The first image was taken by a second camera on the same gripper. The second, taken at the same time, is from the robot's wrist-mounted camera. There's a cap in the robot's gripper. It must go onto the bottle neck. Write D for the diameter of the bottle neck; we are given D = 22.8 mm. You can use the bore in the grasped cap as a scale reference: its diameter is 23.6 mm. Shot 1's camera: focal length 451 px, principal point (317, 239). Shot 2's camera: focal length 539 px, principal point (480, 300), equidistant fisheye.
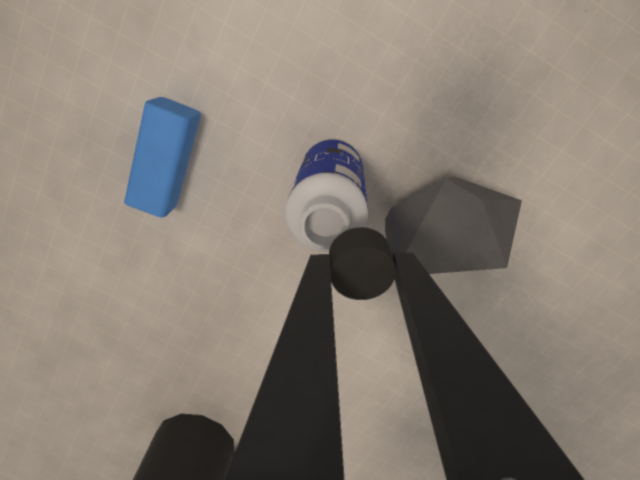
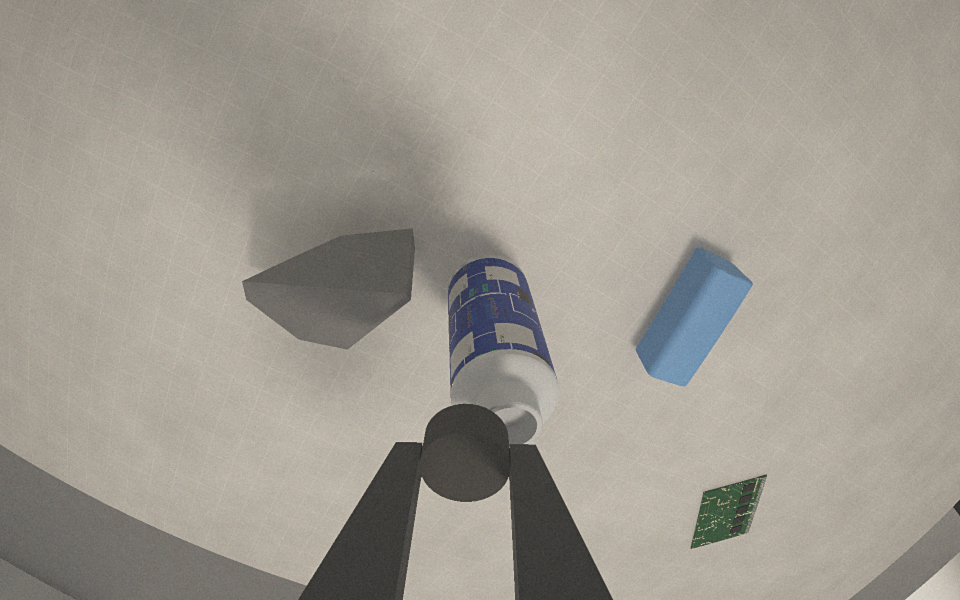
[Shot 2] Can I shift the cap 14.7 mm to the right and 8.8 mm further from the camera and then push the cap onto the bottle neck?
Not yet. Tilt the cap's back end 4° to the right and 8° further from the camera, pivoting on its leading end. Then make that move, and guide it straight on.

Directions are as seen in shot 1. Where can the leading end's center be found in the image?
(359, 253)

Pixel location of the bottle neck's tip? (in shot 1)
(324, 227)

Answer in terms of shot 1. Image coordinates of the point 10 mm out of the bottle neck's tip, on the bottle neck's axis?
(323, 236)

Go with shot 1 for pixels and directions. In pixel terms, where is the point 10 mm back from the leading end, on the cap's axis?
(361, 266)

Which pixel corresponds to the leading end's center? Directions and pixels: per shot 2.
(466, 438)

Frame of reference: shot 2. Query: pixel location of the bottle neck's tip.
(510, 428)

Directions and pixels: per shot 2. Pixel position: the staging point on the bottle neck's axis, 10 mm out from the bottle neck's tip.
(513, 448)

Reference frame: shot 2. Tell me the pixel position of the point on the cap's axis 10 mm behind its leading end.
(465, 457)

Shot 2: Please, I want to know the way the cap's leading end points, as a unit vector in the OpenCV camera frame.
[0.01, -0.36, 0.93]

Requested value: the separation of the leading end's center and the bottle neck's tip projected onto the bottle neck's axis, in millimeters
11.8

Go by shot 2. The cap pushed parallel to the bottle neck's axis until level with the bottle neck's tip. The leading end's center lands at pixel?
(464, 414)

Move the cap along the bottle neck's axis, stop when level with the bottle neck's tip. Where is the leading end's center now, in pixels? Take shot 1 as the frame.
(358, 242)

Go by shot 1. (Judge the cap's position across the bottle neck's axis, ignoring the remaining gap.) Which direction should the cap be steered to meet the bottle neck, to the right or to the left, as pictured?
It should be steered to the left.

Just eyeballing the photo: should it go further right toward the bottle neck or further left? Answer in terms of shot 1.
It should go further left.

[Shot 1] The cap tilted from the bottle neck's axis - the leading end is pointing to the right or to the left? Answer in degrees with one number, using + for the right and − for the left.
-5

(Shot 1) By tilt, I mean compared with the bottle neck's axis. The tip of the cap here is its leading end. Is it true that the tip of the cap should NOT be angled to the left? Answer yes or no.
yes
